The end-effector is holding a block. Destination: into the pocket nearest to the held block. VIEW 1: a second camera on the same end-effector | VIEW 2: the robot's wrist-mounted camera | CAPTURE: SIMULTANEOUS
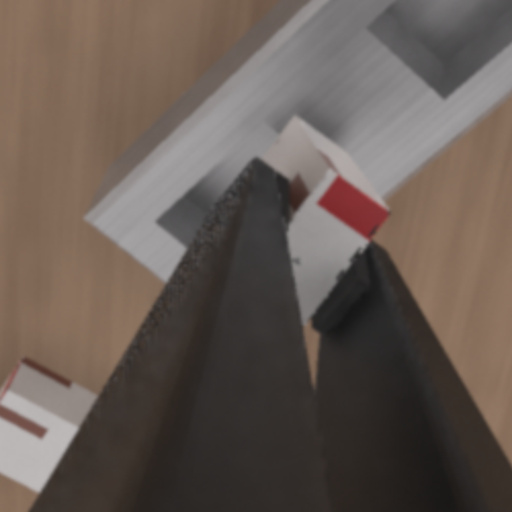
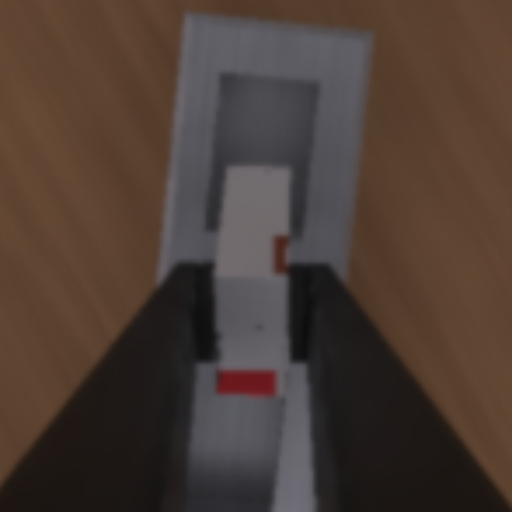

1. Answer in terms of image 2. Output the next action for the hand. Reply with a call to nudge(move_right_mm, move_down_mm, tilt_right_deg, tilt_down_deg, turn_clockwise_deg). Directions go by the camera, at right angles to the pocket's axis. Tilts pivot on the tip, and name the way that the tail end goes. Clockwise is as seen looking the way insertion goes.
nudge(0.4, -8.7, 2, -22, 5)
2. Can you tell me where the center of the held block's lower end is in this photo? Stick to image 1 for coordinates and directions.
(280, 186)
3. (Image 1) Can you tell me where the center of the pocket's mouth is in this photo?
(246, 205)
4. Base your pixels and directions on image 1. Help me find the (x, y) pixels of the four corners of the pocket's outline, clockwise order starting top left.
(154, 221), (263, 121), (341, 188), (229, 282)
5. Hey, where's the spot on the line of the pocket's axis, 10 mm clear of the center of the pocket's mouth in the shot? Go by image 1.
(234, 245)
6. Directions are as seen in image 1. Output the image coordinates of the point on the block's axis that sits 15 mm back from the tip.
(295, 219)
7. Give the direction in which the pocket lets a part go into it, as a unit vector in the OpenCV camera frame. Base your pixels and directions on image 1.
[0.11, -0.46, 0.88]
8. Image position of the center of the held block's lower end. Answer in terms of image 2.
(258, 221)
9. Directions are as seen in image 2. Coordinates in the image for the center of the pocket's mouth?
(261, 156)
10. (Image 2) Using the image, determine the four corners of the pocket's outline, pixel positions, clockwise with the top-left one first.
(220, 71), (319, 82), (302, 240), (204, 230)
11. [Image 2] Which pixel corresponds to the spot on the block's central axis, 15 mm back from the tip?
(254, 277)
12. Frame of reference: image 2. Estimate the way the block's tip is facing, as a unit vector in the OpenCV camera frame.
[0.03, -0.42, 0.91]
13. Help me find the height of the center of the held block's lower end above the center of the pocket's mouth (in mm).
5.4
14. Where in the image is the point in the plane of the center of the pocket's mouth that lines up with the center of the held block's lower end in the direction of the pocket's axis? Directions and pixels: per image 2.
(258, 215)
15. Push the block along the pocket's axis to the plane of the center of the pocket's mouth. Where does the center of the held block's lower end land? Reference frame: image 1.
(285, 165)
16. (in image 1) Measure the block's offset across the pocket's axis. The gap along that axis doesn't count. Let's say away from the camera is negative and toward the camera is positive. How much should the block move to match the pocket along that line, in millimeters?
-7.8 mm
